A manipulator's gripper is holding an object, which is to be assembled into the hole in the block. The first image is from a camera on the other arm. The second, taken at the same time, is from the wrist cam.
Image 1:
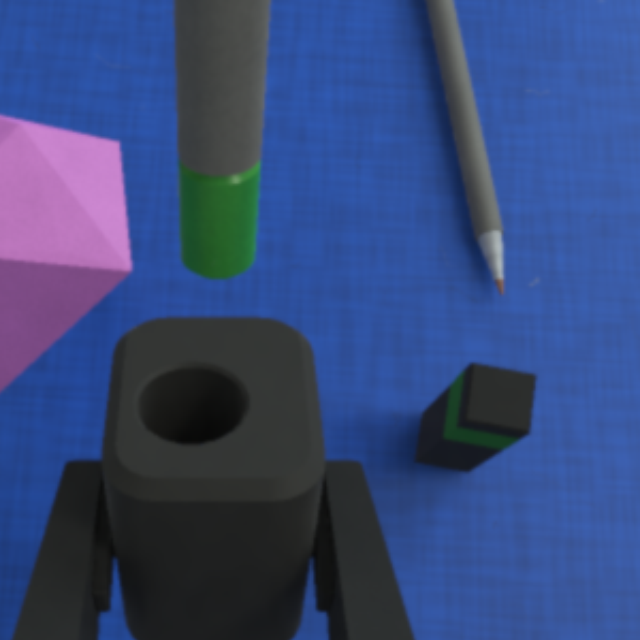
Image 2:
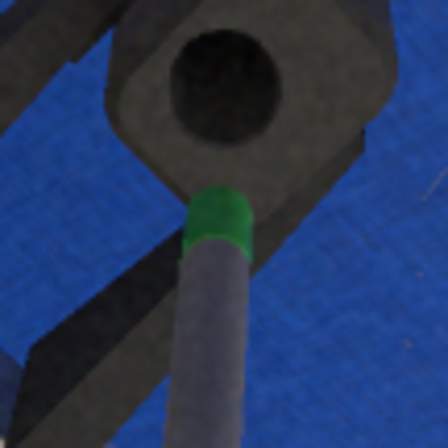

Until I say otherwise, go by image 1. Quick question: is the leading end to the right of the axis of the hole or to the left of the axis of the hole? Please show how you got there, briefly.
Leading end at (217, 261), hole at (191, 401)
Gap along the axis ≈ 26.7 mm
Pushed straight in, it lands at (216, 420)
Its miss has a component of 25.2 px right
Scale that way ≈ 7.11 px/mm
Offset = 25.2 / 7.11 = 3.5 mm
=> right
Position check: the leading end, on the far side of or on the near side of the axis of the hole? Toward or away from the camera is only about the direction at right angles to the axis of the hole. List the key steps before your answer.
Image 1: leading end at (217, 261), hole at (191, 401)
Image 2: leading end at (219, 214), hole at (222, 89)
Let g be the gap along the axis, d the offset away from image 1's camera, and s the offset to the right in image 1
s ≈ 3.5 mm
In image 1 it looks 16.1 mm out along the axis: 0.7 g + 0.71 d - 0.01 s = 16.1
In image 2 it looks 14.7 mm out along the axis: 0.37 g - 0.67 d + 0.64 s = 14.7
Solving: g = 26.9 mm, d = -3.8 mm
=> near side
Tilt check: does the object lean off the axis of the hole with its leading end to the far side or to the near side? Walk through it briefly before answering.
If it were straight, the object would be seen about 54° from end-on
It's seen about 51° from end-on
Its rear end leans 54 - 51 = 3° to the near side, so its leading end points to the far side
=> far side
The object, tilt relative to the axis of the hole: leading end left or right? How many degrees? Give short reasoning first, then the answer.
Leading end at (217, 261)
20 mm back along its center line: (220, 96)
If it were straight, that would be at (218, 91)
The difference has a component of 1.9 px right
At about 10.24 px/mm, that's 1.9 / 10.24 = 0.2 mm
Its rear end leans asin(0.2 / 20) = 1° that way, so its leading end points left
=> 1° left
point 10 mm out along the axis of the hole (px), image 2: (222, 119)
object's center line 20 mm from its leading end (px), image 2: (213, 296)
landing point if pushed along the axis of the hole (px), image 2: (221, 126)
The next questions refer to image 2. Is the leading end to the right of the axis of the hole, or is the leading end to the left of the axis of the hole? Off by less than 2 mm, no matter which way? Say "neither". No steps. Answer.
neither
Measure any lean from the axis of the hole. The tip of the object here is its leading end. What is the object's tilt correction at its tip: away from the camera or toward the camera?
The tip needs 2° away from the camera.
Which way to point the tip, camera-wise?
Away from the camera.
